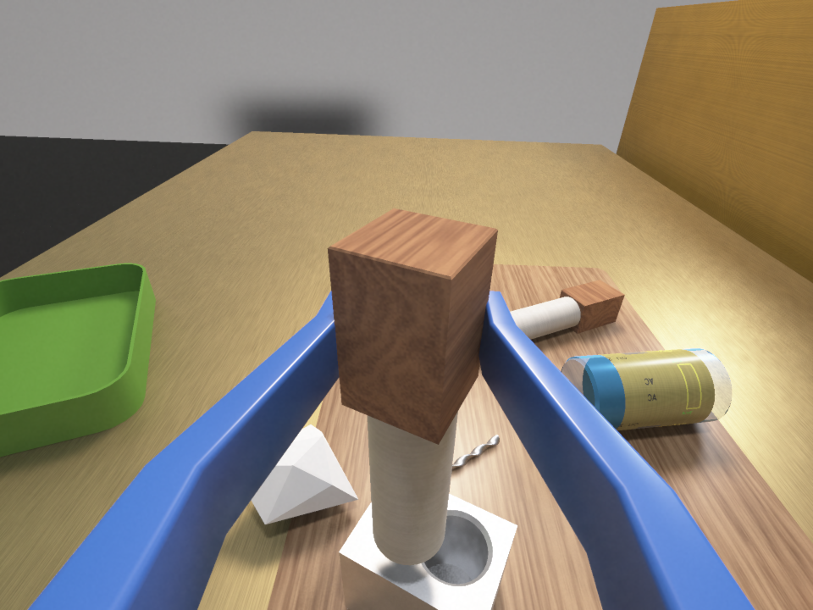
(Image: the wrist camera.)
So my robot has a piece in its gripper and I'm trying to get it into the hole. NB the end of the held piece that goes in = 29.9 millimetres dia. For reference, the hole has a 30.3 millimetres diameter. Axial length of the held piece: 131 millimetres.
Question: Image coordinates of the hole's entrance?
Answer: (454, 545)

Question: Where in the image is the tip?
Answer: (408, 530)

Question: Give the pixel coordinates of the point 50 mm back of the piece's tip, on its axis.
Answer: (411, 449)

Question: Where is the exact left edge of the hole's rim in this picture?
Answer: (420, 540)

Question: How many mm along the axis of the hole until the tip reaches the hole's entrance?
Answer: 17.1 mm

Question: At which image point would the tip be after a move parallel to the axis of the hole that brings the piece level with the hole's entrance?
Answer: (407, 552)

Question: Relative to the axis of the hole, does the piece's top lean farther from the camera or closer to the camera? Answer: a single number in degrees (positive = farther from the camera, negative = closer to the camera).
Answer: 1

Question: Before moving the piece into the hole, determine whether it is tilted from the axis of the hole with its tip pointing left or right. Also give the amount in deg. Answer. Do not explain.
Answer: right, 1°

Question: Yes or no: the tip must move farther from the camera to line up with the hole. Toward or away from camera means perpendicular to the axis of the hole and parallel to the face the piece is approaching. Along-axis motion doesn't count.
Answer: yes

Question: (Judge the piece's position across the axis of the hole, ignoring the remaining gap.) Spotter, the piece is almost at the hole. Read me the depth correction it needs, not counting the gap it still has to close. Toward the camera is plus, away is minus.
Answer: -6.3 mm
